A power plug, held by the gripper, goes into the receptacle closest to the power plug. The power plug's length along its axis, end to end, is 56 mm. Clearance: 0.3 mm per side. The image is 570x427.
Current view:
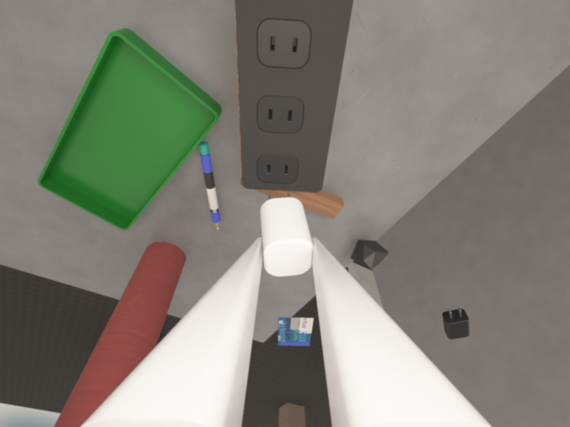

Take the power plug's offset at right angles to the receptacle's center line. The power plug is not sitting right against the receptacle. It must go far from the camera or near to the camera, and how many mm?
Near to the camera, by 3 mm.

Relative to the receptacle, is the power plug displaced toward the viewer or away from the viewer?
Away from the viewer

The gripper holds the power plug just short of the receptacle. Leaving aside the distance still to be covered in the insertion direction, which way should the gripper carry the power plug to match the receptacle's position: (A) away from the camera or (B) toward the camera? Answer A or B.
B

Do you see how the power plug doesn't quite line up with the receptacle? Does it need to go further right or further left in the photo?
It needs to go further left.

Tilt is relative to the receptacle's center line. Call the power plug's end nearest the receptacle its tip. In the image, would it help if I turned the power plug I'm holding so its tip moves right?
Yes

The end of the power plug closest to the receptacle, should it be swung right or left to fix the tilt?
It should be swung right.

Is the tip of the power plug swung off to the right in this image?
No.
